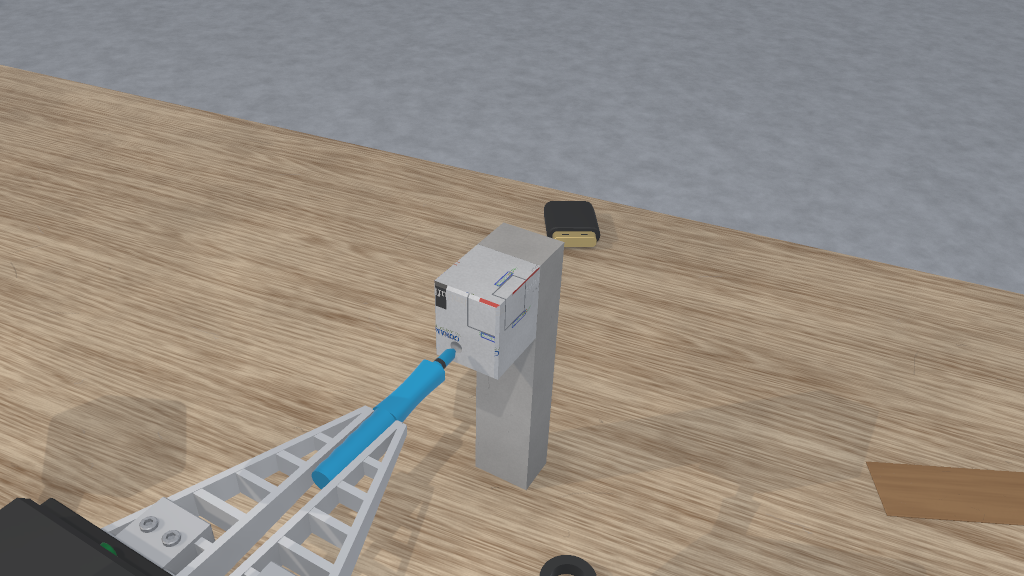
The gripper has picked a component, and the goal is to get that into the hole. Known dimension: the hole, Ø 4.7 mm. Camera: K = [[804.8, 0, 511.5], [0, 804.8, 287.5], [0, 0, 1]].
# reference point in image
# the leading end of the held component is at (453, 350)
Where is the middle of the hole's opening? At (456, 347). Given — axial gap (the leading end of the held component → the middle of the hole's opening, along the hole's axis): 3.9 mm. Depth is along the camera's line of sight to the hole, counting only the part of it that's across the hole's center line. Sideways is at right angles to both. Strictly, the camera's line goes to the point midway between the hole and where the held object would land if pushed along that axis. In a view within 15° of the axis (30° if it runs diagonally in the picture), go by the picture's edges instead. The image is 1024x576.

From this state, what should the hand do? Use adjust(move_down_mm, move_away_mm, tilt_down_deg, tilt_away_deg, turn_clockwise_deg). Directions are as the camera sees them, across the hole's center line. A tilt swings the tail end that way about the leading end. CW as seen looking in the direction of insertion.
adjust(-0.1, 2.4, 0, 0, 0)
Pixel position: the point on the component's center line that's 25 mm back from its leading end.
(409, 394)
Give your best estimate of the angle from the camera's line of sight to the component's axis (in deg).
50
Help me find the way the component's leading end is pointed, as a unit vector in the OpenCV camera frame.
[0.49, -0.49, 0.72]
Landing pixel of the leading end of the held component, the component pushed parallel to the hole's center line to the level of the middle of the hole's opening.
(459, 344)
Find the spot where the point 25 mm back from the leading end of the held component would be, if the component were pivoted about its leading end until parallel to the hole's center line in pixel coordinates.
(409, 393)
